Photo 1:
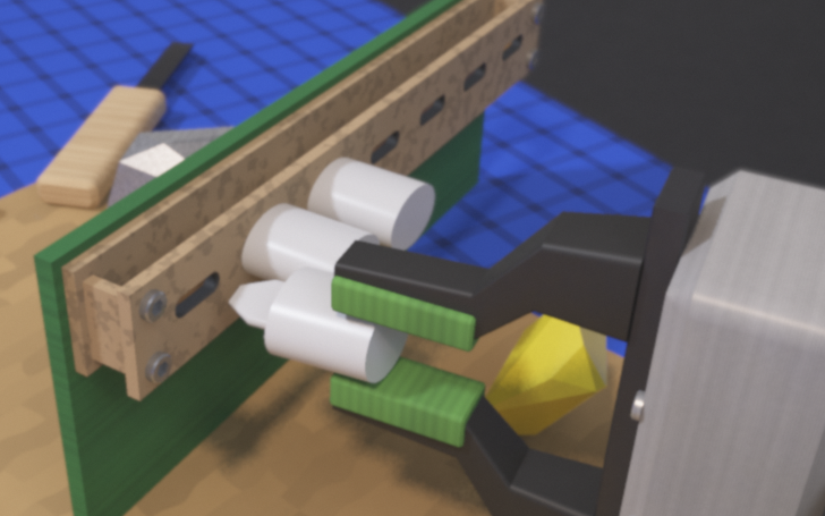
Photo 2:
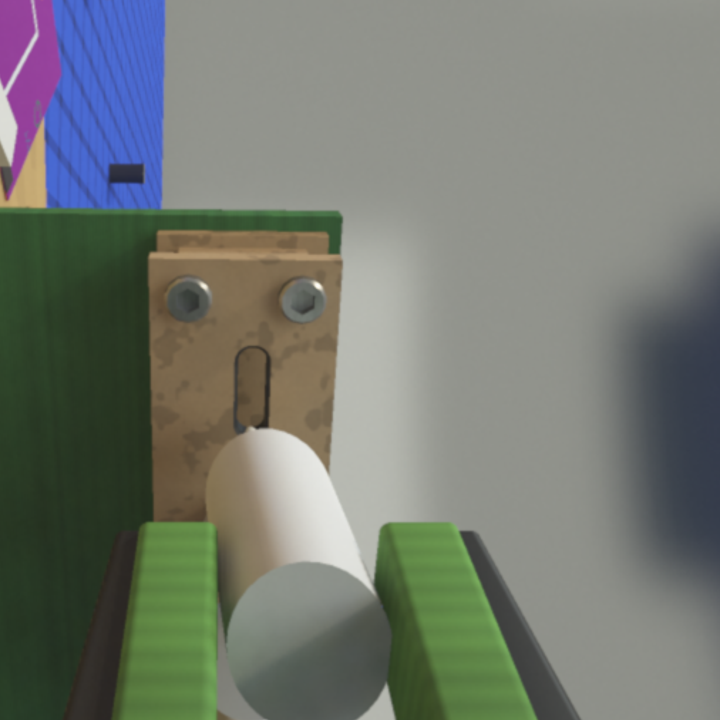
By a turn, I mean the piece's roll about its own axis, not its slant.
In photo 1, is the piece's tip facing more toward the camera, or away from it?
away
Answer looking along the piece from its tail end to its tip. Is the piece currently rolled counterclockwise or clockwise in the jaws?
counterclockwise
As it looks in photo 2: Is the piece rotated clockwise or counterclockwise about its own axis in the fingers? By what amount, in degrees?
counterclockwise, 14 degrees
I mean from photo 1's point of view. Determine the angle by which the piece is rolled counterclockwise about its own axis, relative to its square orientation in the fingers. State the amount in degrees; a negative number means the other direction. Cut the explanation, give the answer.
14
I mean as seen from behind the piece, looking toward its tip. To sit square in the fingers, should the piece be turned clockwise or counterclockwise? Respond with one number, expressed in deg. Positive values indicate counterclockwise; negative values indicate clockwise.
-14
